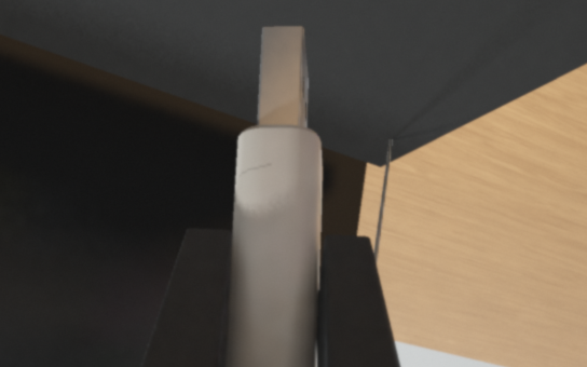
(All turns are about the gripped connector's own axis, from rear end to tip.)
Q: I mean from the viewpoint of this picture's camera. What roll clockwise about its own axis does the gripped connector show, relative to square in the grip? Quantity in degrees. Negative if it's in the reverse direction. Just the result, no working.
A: -6
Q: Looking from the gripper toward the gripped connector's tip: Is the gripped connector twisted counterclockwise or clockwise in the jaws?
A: Counterclockwise
